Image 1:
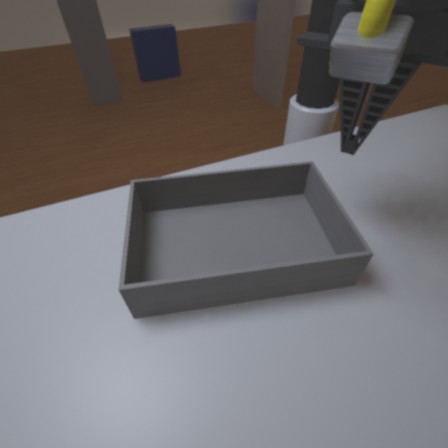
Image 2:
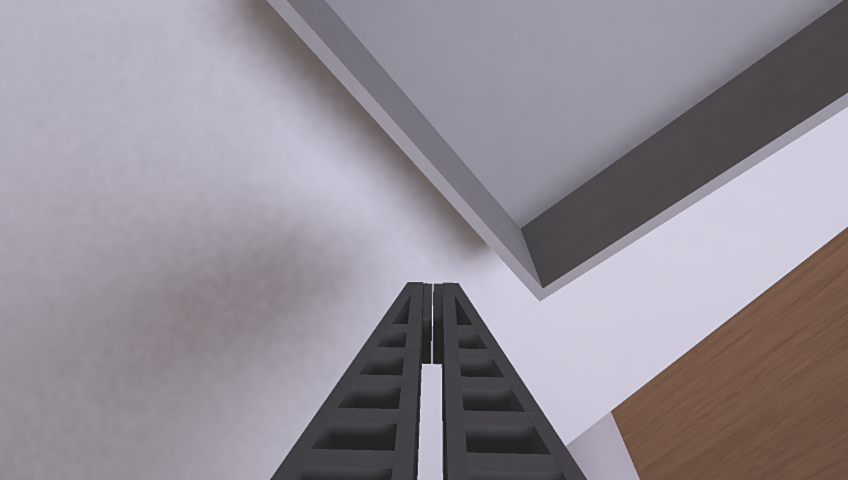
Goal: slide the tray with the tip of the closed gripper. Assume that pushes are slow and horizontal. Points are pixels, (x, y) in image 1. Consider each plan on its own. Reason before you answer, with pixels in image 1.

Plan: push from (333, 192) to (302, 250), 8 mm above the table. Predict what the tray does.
Center of mass: (235, 235)
Looking along the push, its line passes 70 mm left of the center of mass.
Pushing on the left turns it clockwise.
Answer: It slides, and turns clockwise by about 15° (seen from above).

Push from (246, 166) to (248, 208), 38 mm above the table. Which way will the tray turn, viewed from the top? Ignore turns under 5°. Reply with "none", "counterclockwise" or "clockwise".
Center of mass: (235, 235)
Looking along the push, its line passes 14 mm left of the center of mass.
Pushing on the left turns it clockwise.
Answer: clockwise

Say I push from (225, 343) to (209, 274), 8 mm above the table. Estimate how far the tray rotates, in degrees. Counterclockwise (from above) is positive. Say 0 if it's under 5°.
Center of mass: (235, 235)
Looking along the push, its line passes 36 mm left of the center of mass.
Pushing on the left turns it clockwise.
Answer: -16
